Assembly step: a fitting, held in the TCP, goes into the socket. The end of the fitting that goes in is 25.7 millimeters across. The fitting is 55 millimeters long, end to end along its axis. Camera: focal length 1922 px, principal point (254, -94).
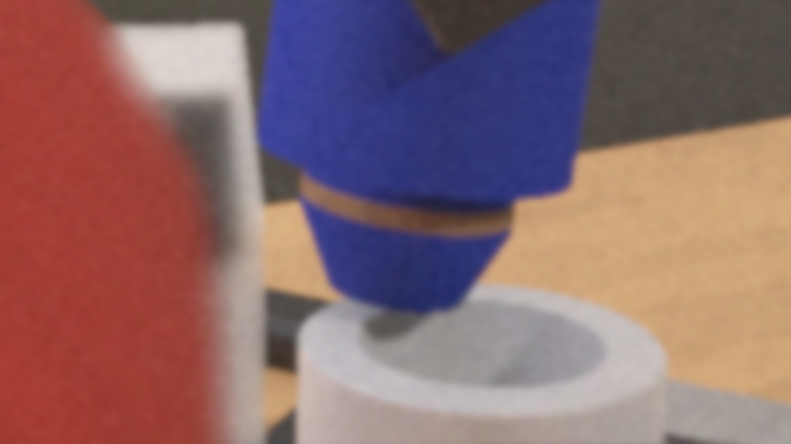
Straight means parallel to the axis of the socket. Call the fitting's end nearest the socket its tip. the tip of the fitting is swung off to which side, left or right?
left
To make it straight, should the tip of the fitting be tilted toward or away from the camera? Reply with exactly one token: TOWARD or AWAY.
AWAY
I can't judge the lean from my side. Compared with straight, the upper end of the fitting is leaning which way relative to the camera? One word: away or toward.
away
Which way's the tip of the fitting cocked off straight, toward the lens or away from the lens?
Toward
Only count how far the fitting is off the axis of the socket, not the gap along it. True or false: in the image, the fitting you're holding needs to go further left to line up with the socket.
False
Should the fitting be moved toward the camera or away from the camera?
toward the camera
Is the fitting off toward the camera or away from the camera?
away from the camera
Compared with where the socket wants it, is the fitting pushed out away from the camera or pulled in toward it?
Pushed out
